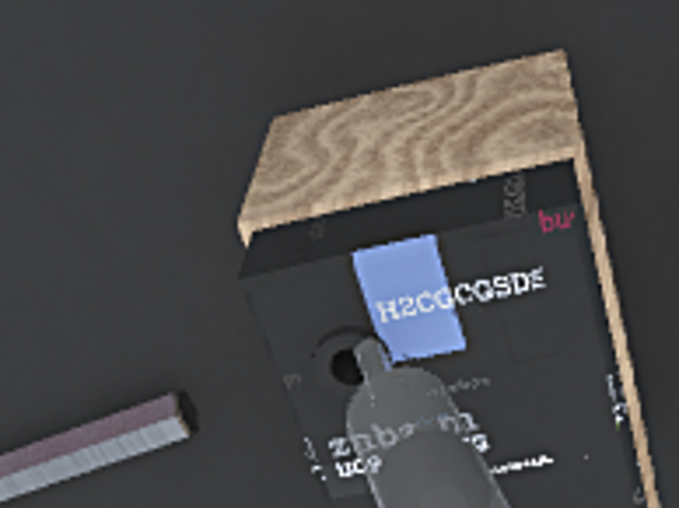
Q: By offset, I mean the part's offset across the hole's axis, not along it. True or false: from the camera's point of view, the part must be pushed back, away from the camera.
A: True
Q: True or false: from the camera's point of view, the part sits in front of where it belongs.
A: True
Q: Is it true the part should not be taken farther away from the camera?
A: No
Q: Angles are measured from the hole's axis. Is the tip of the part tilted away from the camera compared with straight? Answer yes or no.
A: yes
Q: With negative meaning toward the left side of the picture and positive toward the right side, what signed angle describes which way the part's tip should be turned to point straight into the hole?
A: +17°
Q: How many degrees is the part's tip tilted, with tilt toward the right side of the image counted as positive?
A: -17°
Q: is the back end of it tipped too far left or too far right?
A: right
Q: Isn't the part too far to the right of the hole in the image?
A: Yes
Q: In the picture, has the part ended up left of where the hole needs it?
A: No
